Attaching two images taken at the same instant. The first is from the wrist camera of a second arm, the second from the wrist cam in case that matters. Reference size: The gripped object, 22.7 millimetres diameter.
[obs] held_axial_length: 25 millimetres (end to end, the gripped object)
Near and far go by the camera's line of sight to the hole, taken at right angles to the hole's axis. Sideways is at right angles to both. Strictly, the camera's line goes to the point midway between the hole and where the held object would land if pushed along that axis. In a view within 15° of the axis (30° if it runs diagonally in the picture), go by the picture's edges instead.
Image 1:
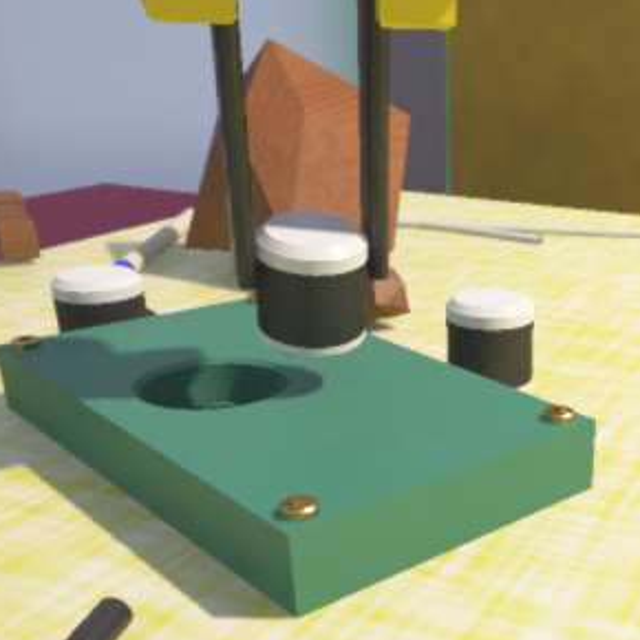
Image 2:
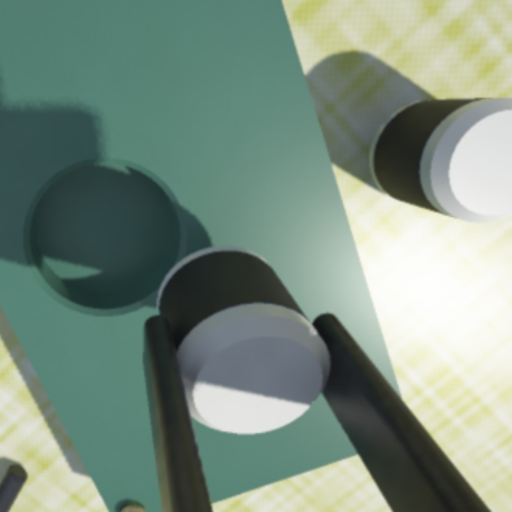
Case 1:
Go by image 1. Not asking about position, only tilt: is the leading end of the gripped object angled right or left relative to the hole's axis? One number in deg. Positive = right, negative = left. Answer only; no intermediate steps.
-3
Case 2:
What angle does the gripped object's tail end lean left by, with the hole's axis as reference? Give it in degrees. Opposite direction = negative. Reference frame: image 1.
-3
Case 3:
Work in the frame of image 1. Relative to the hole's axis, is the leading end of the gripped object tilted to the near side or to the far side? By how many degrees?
11 degrees to the far side
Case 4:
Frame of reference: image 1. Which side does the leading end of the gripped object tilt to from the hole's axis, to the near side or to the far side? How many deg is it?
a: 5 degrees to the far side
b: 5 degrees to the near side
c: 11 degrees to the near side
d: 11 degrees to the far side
d
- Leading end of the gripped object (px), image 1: (312, 338)
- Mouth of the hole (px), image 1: (214, 381)
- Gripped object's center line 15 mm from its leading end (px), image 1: (311, 275)
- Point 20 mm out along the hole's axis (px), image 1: (203, 293)
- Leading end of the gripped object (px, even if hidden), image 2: (215, 293)
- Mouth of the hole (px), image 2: (104, 240)
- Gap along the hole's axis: 10.3 mm
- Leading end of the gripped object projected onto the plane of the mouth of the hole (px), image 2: (203, 275)
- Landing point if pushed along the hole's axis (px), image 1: (315, 383)
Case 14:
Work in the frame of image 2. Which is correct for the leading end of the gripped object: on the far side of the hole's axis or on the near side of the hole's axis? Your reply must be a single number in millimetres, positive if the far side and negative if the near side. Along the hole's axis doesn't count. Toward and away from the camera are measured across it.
14.7
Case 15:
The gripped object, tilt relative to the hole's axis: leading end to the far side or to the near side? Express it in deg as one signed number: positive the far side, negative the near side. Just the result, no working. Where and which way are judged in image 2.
-11
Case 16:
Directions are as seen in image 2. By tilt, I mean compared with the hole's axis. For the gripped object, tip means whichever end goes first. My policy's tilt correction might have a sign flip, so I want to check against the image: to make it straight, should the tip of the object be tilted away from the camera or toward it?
The tip should be tilted away from the camera.
